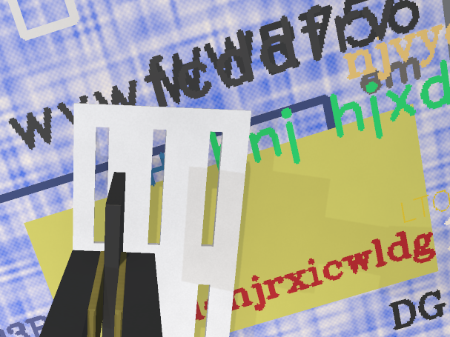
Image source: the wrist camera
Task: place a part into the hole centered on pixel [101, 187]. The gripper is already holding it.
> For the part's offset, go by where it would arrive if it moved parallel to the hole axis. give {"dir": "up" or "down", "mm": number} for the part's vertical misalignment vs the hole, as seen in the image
{"dir": "down", "mm": 12}

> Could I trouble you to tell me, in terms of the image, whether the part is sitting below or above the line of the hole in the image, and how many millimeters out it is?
Below, 12 mm

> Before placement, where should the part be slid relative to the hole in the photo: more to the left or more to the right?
It should be slid more to the left.

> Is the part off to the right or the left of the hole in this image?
The right

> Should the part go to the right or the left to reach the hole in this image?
The left

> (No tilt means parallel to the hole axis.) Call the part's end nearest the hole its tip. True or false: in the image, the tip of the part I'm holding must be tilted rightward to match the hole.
False
